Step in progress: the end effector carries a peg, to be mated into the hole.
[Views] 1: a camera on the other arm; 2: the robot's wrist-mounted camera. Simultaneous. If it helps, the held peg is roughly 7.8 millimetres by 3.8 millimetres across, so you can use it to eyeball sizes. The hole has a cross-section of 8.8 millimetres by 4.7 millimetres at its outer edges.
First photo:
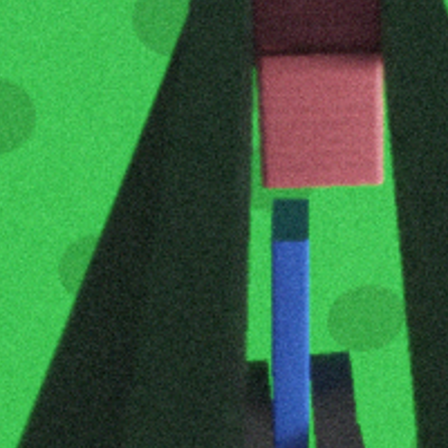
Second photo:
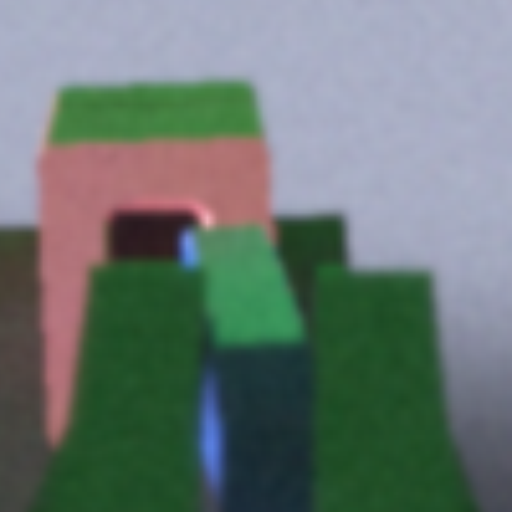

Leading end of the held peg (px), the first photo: (290, 219)
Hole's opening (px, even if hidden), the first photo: (321, 144)
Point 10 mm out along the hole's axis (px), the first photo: (323, 233)
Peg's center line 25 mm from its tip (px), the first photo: (290, 422)
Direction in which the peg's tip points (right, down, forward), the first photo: [0.01, -0.93, -0.37]
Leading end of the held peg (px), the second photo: (229, 308)
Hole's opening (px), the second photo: (159, 297)
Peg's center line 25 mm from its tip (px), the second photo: (264, 433)
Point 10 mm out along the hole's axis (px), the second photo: (159, 338)
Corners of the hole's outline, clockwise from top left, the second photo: (106, 210), (204, 206), (211, 383), (114, 387)
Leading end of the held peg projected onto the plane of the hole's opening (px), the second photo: (226, 272)
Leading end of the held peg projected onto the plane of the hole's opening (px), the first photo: (286, 140)
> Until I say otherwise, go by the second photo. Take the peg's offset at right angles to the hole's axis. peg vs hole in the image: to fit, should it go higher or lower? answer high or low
low
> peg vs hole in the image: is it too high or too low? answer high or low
high
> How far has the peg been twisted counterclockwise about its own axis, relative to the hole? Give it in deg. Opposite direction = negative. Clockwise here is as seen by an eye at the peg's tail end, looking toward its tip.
1
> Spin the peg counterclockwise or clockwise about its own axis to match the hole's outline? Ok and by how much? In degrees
Clockwise, 1°
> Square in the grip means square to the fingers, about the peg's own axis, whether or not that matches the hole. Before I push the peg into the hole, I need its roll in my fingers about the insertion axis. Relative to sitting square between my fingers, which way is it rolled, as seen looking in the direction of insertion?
Counterclockwise
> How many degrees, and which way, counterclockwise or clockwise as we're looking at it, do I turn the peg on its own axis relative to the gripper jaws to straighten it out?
4 degrees clockwise
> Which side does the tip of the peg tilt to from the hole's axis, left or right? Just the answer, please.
Left
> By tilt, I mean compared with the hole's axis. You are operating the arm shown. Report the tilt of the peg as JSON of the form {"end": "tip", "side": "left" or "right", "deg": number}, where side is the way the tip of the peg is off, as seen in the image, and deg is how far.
{"end": "tip", "side": "left", "deg": 2}
